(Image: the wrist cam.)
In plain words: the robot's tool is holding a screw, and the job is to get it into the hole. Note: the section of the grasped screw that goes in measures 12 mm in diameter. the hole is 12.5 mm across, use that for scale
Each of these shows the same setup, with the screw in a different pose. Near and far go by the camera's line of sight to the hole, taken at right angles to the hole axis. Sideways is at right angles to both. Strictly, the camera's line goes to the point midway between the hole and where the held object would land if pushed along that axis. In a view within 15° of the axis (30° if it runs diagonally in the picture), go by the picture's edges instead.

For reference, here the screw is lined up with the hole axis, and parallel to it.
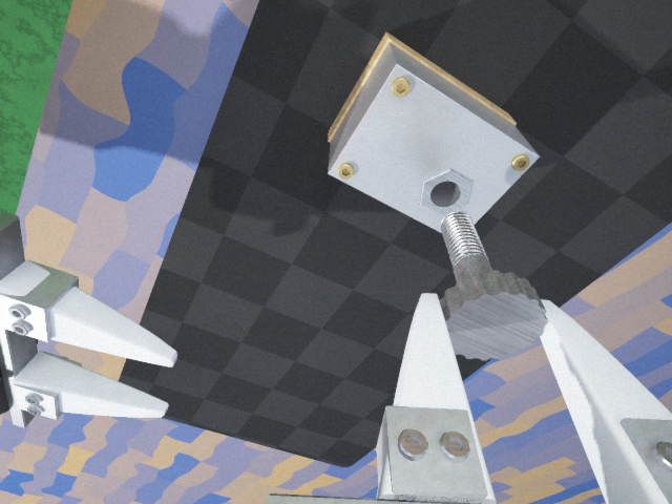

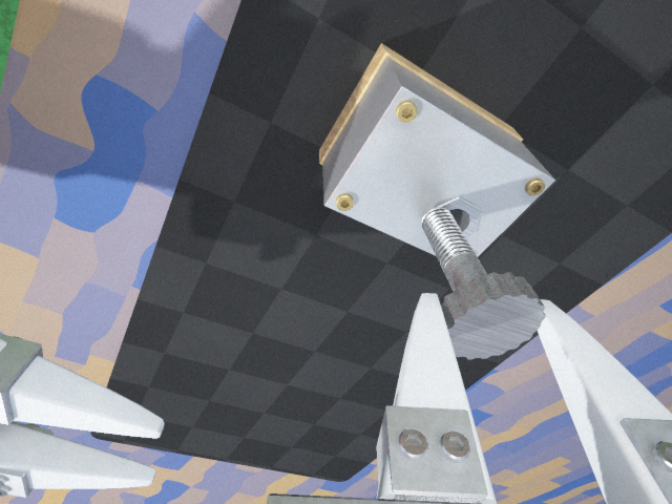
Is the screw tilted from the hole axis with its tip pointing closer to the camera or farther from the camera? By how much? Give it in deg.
Closer, 4.0 degrees
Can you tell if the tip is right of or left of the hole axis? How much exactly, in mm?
Left, 5.4 mm
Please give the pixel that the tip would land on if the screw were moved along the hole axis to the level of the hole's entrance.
(435,216)
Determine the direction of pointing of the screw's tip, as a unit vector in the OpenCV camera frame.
[-0.14, -0.66, 0.74]
